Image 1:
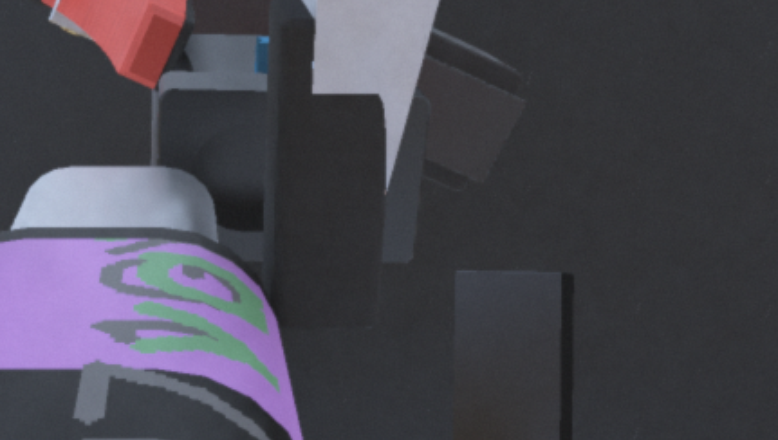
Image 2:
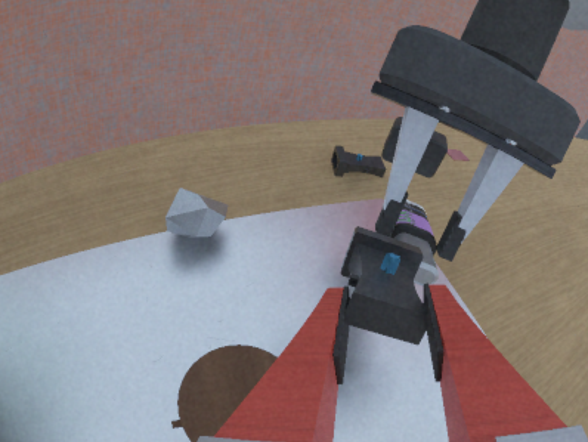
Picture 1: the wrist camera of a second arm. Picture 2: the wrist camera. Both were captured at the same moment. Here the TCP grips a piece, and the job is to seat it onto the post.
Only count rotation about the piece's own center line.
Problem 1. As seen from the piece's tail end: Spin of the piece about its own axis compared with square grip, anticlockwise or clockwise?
Clockwise
